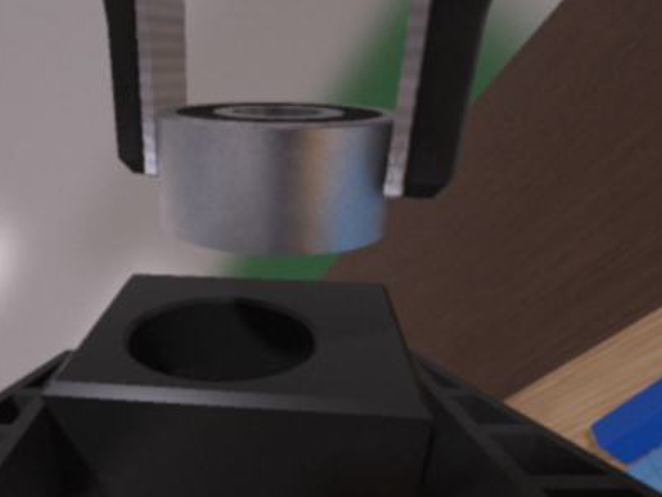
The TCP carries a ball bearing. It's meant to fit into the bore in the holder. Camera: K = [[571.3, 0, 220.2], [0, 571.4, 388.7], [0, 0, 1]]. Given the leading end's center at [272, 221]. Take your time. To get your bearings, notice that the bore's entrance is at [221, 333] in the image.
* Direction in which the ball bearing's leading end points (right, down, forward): [0.00, 0.86, 0.51]
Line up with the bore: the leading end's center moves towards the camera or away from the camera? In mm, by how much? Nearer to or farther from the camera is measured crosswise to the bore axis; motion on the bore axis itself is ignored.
Away, 6.3 mm
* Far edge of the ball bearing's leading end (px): [269, 196]
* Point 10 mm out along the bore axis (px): [221, 276]
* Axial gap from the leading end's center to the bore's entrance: 20.4 mm
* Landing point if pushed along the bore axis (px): [266, 350]
